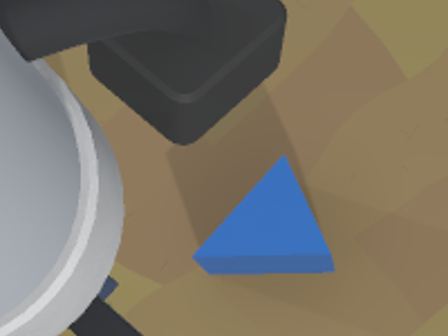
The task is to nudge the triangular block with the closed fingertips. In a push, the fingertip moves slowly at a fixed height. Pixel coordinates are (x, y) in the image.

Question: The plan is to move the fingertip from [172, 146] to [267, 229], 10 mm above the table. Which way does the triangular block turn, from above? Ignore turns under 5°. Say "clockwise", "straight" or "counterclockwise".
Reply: straight
